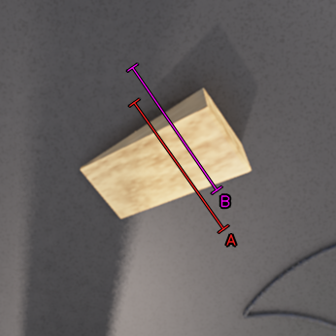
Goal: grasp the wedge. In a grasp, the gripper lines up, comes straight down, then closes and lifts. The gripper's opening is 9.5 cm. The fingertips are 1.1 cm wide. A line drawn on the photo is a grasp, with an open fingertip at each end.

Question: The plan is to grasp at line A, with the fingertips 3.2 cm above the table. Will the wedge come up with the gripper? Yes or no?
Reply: No
